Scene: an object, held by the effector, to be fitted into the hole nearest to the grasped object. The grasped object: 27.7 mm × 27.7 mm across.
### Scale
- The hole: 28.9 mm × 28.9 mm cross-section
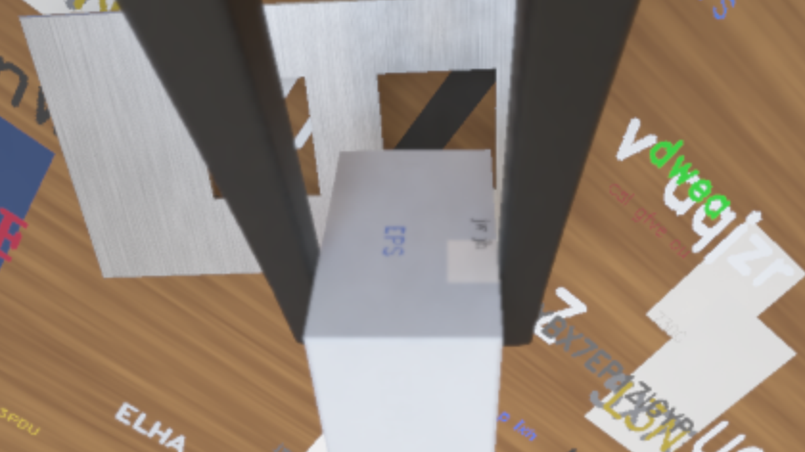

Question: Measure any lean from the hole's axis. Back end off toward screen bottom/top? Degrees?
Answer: Toward screen bottom, 15°
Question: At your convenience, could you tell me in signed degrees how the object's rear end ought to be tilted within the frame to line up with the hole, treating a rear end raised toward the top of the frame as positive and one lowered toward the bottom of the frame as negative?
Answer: +15°
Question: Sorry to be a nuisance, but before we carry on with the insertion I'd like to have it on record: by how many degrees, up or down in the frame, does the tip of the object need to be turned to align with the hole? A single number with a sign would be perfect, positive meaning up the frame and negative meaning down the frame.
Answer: -15°
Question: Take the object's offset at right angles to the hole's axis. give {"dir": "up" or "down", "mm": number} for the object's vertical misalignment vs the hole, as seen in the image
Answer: {"dir": "down", "mm": 3}
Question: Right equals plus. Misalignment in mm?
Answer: -3 mm
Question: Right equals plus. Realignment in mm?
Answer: 3 mm
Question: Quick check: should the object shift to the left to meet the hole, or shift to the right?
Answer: It should shift to the right.
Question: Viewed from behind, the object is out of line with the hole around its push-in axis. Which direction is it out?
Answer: Clockwise
